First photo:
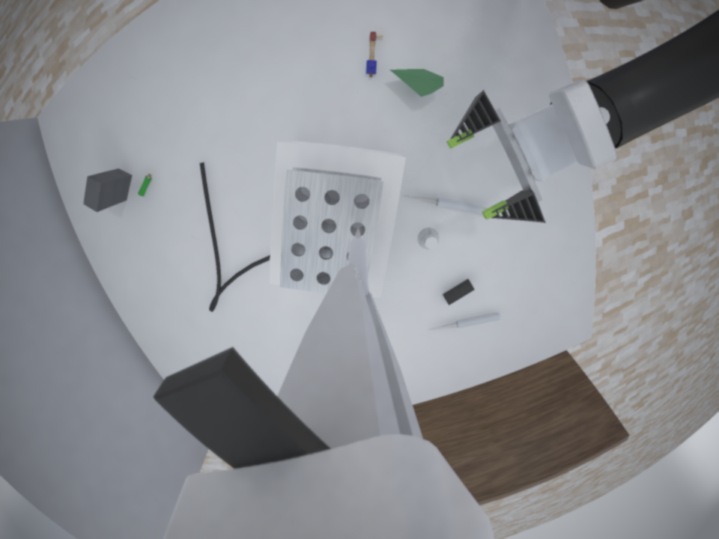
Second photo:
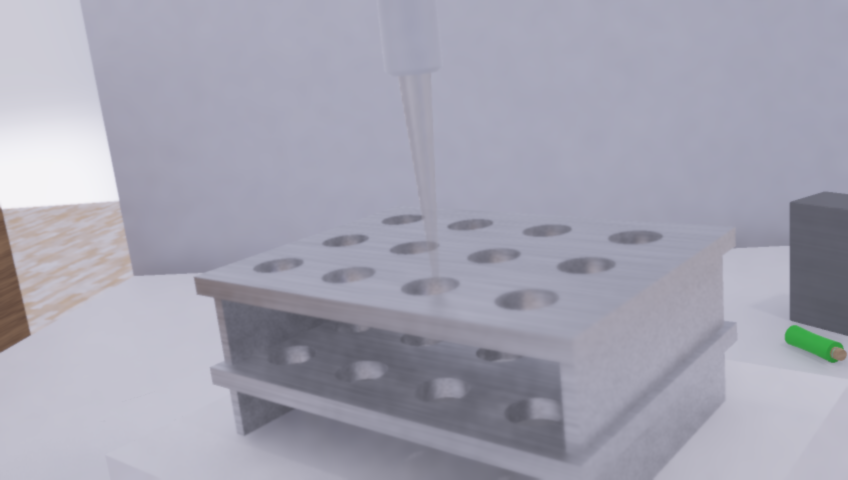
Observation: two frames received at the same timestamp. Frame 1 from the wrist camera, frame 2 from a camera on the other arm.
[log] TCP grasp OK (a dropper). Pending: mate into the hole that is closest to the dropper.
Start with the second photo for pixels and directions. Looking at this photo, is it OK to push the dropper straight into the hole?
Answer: Yes. It's lined up and straight, so push it straight in.

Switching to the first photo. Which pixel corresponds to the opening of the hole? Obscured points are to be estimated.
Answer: (357, 229)

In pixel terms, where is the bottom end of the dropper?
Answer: (358, 227)

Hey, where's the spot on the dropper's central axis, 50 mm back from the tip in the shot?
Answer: (357, 247)

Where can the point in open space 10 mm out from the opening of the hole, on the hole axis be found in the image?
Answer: (357, 233)

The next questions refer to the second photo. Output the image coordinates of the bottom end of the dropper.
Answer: (436, 282)

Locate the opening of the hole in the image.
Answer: (430, 286)

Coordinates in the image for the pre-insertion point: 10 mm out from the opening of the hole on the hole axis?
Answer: (425, 242)

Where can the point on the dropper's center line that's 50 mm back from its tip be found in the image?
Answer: (411, 50)

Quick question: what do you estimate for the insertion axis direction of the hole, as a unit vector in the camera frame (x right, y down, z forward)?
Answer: [0.10, 0.96, 0.24]

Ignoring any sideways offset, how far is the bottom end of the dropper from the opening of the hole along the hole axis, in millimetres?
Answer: 1.2 mm

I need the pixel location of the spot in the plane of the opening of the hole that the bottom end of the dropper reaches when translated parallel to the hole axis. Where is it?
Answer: (437, 287)

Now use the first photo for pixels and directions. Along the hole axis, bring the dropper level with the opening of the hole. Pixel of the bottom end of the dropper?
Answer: (358, 227)
